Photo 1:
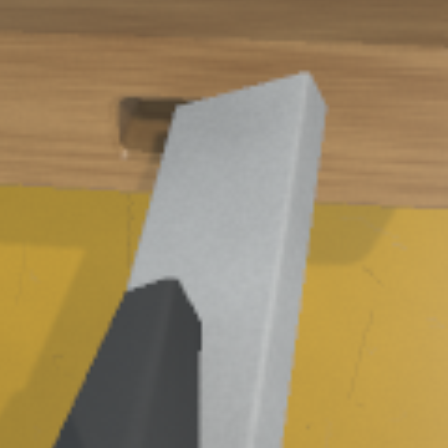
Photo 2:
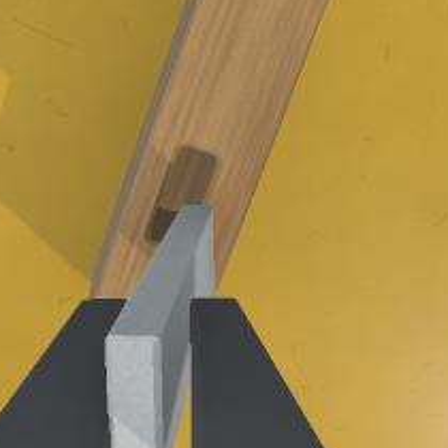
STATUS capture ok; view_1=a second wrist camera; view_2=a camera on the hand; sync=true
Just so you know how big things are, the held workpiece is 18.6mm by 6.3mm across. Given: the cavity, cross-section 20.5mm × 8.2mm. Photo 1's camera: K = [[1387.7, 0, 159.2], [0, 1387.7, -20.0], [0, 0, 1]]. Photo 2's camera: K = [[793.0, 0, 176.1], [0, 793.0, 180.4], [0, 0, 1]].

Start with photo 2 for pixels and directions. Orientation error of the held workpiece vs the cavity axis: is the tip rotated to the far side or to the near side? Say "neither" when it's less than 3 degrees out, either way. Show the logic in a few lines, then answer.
Tip at [198, 250]
50 mm back along its center line: [159, 350]
If it were straight, that would be at [225, 370]
The difference has a component of 30.5 px to the near side
At about 6.77 px/mm, that's 30.5 / 6.77 = 4.5 mm
Its rear end leans asin(4.5 / 50) = 5° that way, so its tip points to the far side
Answer: far side
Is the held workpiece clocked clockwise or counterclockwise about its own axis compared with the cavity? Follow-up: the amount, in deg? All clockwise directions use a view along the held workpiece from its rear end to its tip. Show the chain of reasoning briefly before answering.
Across its tip, its midline runs from [186, 250] to [210, 250]
Matched to the cavity, that would run from [186, 246] to [209, 254]
So it's rolled about 21° counterclockwise
Answer: 21 degrees counterclockwise
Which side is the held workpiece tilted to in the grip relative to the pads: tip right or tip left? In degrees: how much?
7 degrees right
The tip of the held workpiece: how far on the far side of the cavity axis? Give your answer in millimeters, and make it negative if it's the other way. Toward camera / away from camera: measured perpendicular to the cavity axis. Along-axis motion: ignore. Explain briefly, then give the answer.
Photo 2: tip at [198, 250], cavity at [183, 199]
Photo 1: tip at [250, 104], cavity at [193, 131]
Let g be the gap along the axis, d the offset away from photo 2's camera, and s the offset to the right in photo 2
s ≈ 0.7 mm
In photo 2 it looks 10.4 mm out along the axis: 0.27 g + 0.96 d - 0.01 s = 10.4
In photo 1 it looks -5.7 mm out along the axis: 0.53 g - 0.67 d - 0.52 s = -5.7
Solving: g = 2.7 mm, d = 10.1 mm
Answer: 10.1
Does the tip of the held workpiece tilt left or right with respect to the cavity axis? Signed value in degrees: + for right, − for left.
9
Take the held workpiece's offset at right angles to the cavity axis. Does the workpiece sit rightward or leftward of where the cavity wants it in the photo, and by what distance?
Rightward, 0.7 mm
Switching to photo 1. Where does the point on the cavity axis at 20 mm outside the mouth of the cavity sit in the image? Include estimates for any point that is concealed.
[161, 216]
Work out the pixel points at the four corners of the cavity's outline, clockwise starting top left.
[114, 100], [270, 107], [272, 162], [118, 154]
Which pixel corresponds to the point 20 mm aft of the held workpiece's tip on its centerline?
[228, 215]
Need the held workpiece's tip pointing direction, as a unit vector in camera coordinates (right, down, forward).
[0.18, -0.56, 0.81]
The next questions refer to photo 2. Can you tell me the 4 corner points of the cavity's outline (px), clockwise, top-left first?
[180, 144], [220, 157], [185, 252], [146, 240]
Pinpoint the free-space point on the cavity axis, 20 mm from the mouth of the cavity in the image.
[189, 229]
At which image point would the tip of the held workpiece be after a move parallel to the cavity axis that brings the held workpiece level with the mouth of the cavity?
[197, 246]
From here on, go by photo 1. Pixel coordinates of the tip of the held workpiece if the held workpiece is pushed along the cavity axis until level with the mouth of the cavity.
[253, 93]
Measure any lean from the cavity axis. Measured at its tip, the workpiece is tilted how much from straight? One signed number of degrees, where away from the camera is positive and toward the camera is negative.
-10°
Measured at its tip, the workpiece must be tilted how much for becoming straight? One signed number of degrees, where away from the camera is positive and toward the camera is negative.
+10°
